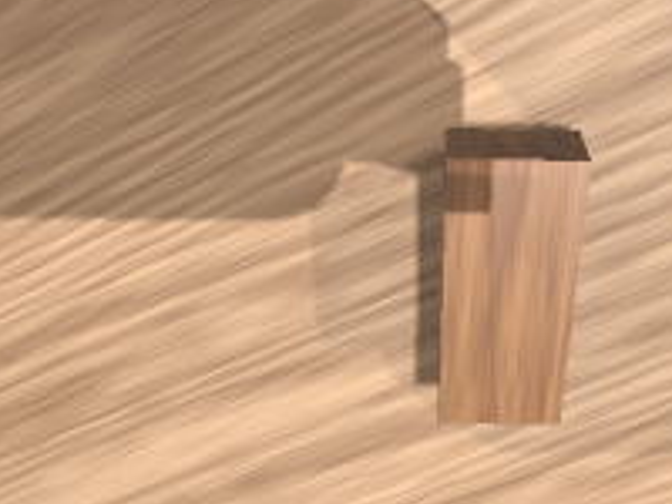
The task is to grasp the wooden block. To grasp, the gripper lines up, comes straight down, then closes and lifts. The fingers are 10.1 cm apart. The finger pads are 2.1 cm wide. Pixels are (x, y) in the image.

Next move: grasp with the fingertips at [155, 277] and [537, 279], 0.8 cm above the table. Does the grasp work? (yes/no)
no
